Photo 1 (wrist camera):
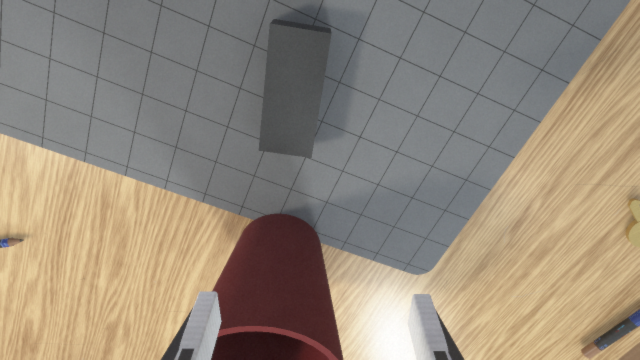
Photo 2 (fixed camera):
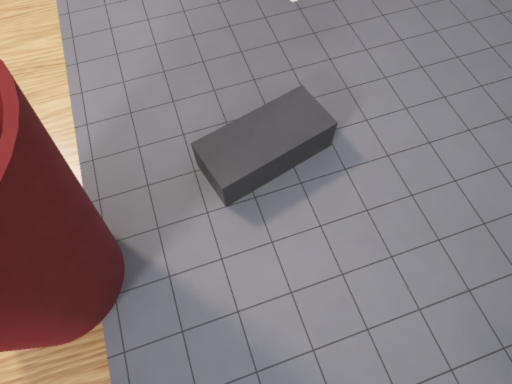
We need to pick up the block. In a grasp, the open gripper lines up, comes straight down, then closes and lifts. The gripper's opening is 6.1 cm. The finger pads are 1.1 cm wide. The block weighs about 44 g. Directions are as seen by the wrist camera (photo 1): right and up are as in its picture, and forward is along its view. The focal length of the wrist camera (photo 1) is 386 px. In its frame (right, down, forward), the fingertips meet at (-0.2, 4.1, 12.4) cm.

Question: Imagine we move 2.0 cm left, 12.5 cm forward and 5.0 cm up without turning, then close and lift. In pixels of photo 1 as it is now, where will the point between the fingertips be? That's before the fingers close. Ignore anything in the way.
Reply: (286, 165)

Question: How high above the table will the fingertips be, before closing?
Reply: 0.7 cm

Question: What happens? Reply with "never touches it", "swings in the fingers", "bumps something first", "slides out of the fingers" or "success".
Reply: never touches it
